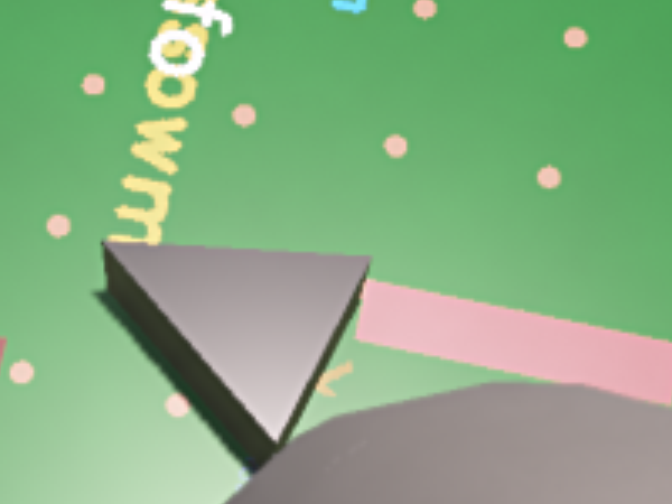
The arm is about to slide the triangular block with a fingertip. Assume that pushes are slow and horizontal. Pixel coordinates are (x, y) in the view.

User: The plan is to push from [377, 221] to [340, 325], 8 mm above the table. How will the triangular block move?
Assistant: It slides, and turns clockwise by about 30° (seen from above).

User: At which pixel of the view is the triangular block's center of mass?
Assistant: [247, 334]
